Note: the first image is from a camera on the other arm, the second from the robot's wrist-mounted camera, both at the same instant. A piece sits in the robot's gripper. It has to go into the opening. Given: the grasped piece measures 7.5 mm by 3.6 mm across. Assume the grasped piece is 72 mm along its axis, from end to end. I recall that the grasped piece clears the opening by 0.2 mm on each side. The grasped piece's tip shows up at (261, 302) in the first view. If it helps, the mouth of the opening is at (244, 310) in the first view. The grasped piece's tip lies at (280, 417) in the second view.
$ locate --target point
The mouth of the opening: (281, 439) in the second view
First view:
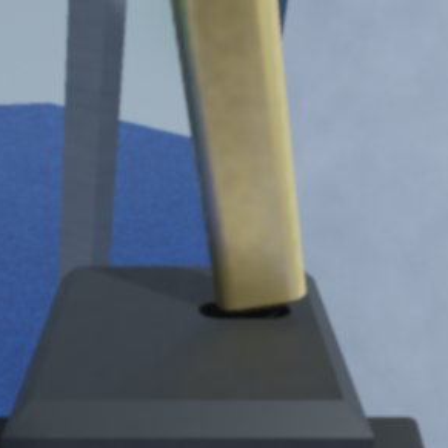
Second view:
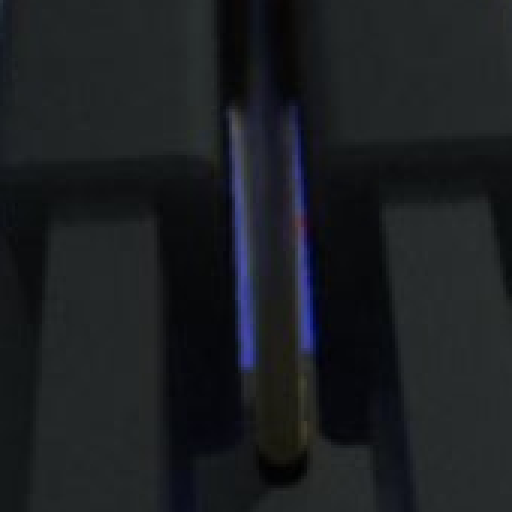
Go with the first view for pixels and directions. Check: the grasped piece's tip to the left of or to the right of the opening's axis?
Right
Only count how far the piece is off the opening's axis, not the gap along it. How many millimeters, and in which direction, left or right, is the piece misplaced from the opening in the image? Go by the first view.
1.4 mm, right
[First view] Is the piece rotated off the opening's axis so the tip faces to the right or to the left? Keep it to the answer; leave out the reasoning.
Right
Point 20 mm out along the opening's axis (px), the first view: (254, 48)
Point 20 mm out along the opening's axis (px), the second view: (275, 268)
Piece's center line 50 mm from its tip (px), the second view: (257, 17)
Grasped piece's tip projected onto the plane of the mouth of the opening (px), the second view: (280, 422)
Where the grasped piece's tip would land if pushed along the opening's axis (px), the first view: (261, 310)
